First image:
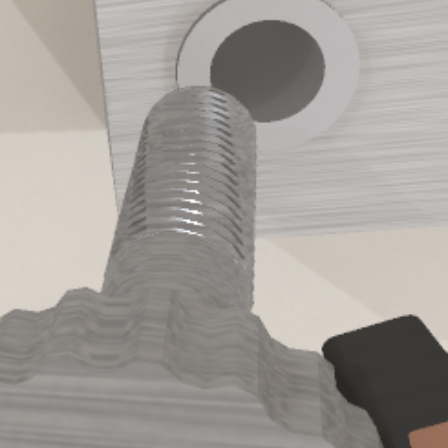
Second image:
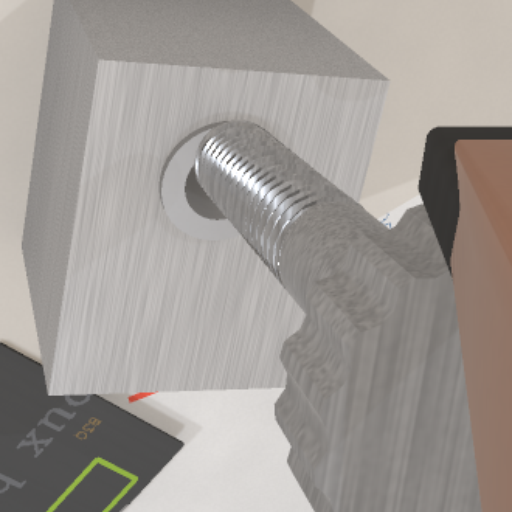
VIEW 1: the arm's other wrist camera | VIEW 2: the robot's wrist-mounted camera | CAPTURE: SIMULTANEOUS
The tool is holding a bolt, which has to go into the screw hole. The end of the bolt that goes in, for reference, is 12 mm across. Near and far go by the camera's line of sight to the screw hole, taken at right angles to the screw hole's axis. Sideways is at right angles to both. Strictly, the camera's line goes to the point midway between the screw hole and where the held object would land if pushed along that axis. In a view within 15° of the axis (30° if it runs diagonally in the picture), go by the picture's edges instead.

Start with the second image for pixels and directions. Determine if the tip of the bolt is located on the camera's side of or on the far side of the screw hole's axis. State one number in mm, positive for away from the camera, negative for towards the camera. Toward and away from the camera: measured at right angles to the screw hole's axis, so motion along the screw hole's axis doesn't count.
-8.7

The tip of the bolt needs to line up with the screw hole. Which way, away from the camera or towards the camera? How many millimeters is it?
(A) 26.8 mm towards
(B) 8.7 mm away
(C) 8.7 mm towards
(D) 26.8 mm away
B

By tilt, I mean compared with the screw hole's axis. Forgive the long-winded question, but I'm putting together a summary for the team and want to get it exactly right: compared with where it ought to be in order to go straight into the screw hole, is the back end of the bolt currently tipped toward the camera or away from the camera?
Toward

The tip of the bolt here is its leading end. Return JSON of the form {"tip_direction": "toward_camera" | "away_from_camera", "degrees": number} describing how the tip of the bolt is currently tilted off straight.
{"tip_direction": "away_from_camera", "degrees": 9}
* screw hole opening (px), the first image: (266, 71)
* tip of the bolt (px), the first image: (198, 133)
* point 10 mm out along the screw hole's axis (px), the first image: (283, 99)
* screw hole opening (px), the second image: (224, 184)
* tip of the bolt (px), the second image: (234, 159)
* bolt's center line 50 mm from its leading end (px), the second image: (407, 330)
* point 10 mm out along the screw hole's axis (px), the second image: (245, 217)
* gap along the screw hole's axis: 9.6 mm
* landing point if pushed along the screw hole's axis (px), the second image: (214, 130)
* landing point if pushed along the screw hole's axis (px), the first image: (188, 106)

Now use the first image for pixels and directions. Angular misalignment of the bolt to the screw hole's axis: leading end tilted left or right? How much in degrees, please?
right, 10°

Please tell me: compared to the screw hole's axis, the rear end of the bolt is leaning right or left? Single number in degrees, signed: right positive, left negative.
-10
